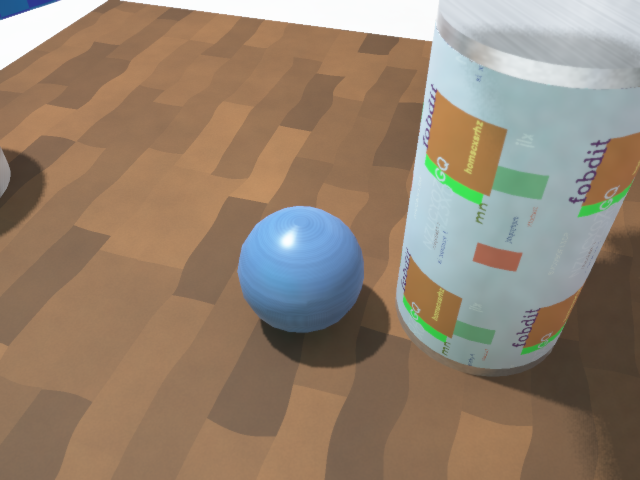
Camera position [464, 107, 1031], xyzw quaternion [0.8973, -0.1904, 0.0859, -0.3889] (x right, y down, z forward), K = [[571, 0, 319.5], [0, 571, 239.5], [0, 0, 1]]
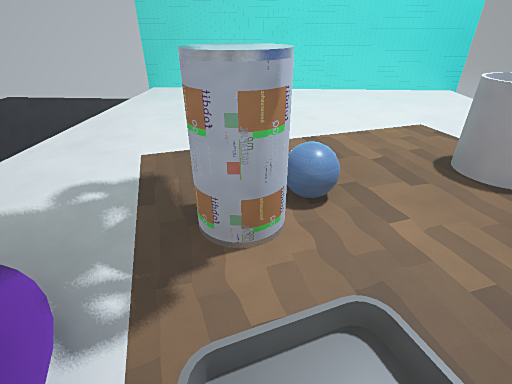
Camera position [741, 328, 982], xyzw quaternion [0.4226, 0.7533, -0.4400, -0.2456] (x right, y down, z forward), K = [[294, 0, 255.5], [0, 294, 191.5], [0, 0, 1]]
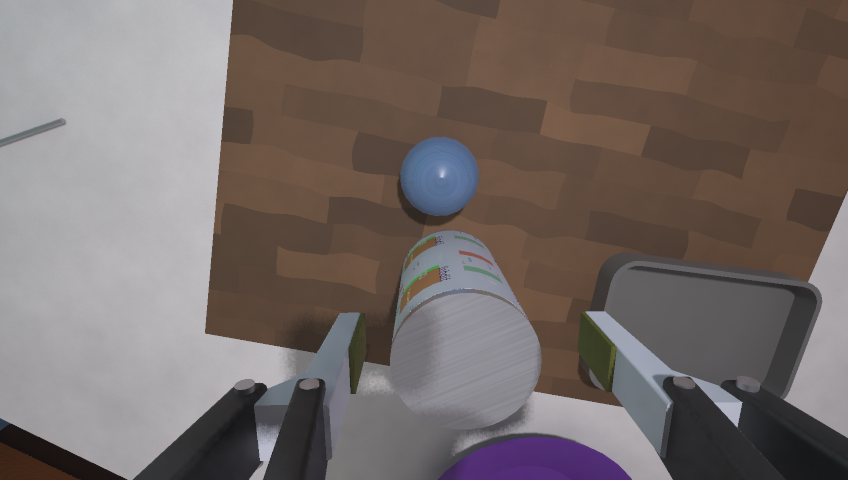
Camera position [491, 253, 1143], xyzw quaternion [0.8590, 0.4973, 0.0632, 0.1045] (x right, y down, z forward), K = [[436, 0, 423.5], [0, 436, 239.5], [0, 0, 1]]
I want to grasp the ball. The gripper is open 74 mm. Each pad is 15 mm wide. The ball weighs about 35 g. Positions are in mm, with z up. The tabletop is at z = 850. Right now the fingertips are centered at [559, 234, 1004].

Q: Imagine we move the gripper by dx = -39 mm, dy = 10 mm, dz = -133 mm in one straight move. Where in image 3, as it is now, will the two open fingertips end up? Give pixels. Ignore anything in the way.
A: [373, 180] and [492, 179]

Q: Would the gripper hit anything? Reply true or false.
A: false
